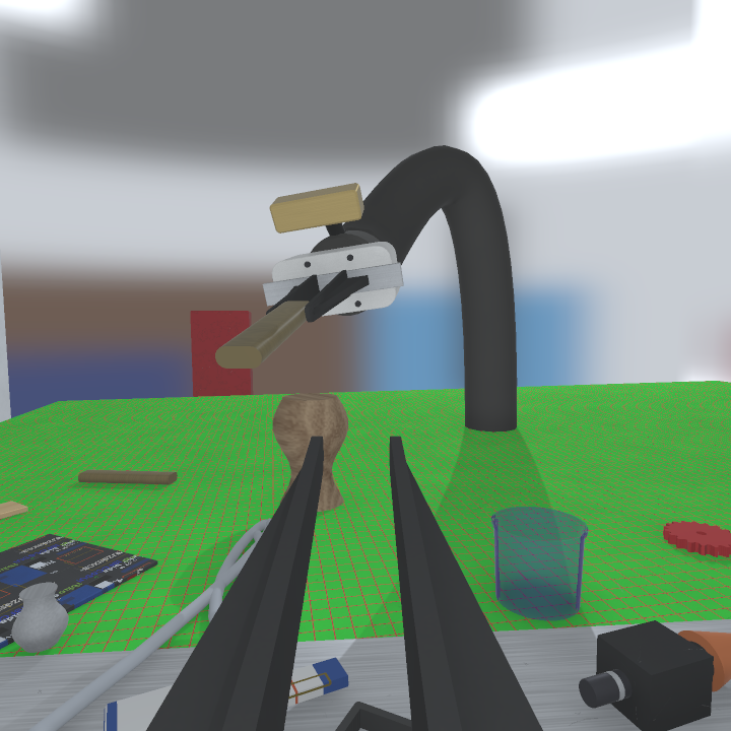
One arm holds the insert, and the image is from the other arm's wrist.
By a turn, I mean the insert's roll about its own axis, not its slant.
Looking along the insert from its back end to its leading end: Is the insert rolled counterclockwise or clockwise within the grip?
counterclockwise

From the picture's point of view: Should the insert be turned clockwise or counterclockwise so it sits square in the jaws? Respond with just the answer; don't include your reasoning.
counterclockwise

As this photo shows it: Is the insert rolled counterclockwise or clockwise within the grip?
clockwise

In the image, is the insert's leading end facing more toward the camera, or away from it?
toward

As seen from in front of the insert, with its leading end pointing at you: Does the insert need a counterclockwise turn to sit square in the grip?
yes
